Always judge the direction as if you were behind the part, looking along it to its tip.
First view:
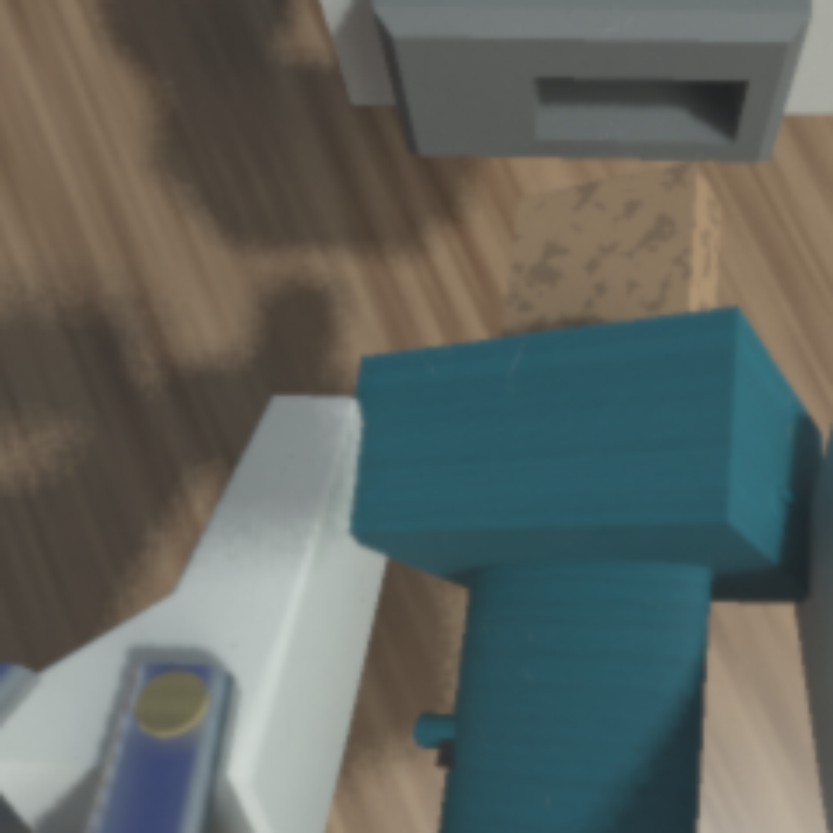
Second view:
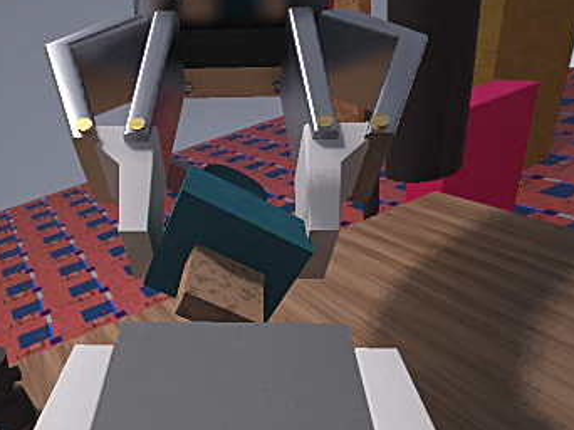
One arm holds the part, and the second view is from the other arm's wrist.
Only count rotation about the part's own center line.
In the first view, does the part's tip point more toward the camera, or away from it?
Away
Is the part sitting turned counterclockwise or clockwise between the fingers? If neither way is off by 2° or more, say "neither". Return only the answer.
Counterclockwise
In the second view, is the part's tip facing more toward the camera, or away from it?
Toward
